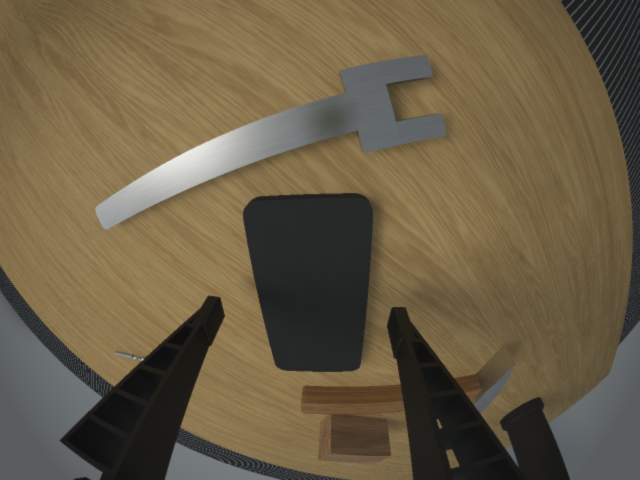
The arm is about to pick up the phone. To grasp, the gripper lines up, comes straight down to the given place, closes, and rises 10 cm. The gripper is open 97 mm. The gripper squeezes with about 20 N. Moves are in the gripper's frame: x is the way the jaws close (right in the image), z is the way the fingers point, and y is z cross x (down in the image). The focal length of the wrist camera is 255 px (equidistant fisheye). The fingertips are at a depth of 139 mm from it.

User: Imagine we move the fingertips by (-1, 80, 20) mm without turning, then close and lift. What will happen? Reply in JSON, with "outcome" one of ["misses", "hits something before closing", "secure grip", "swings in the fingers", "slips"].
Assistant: {"outcome": "secure grip"}
